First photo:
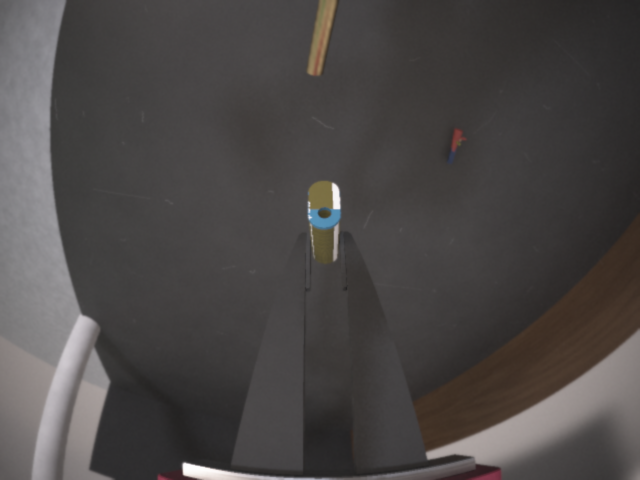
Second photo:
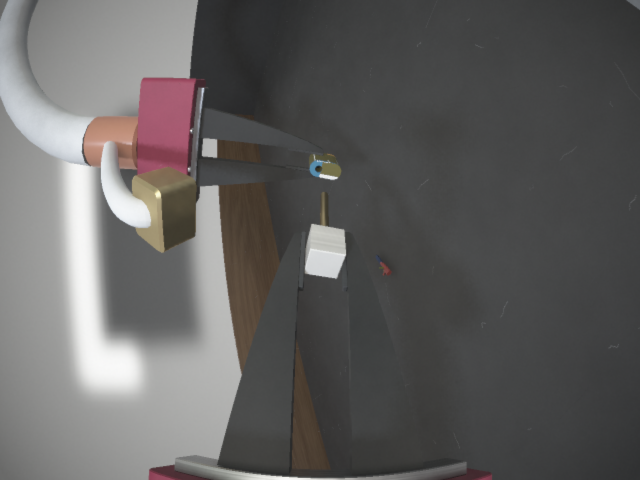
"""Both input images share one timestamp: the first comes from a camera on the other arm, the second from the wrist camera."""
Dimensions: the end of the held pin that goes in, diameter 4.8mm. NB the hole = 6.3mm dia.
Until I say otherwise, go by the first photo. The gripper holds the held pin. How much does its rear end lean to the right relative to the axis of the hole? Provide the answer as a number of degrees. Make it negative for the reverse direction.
11.2
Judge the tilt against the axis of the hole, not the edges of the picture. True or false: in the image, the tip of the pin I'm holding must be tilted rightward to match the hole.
True
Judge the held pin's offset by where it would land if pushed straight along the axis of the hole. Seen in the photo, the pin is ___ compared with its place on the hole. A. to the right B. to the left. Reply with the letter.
B
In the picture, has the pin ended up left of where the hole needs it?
Yes
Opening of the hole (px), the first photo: [324, 212]
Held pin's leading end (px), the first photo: [314, 71]
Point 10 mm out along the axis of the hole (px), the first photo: [324, 198]
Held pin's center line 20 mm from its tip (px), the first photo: [327, 5]
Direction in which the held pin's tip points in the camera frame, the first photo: [-0.17, 0.49, 0.86]
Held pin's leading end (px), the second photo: [324, 195]
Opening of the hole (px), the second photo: [318, 169]
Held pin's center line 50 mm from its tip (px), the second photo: [324, 248]
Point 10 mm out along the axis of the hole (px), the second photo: [319, 172]
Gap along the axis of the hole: 67 mm
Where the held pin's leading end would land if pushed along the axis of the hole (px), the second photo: [319, 167]
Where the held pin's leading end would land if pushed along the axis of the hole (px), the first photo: [320, 213]
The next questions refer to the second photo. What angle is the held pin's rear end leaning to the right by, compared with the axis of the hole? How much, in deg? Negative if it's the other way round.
-5.8
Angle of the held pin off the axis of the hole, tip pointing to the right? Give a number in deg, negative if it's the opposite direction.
5.8
